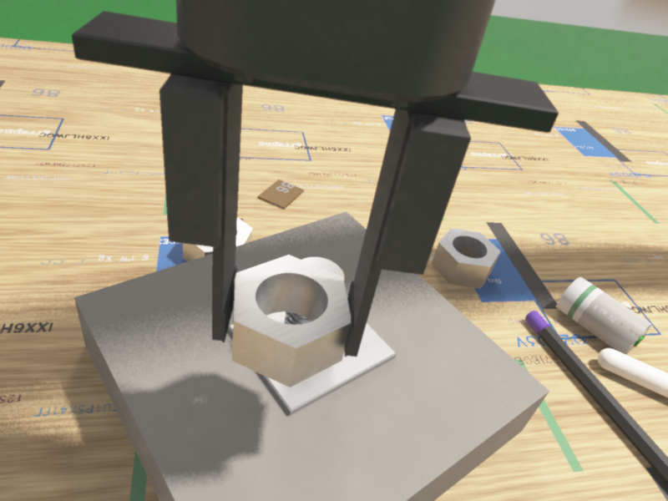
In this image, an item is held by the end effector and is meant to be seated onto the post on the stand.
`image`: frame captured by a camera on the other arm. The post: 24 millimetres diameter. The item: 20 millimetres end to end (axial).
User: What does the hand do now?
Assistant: Shift the item 8 mm to the right and 40 mm further from the camera. Then guide it straight on.
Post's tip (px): (318, 273)
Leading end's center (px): (286, 336)
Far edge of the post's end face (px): (320, 257)
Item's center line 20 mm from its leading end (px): (291, 298)
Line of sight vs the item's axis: 41°
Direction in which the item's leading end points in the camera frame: [-0.15, 0.76, 0.63]
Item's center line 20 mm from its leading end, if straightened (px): (291, 298)
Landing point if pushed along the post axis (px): (285, 341)
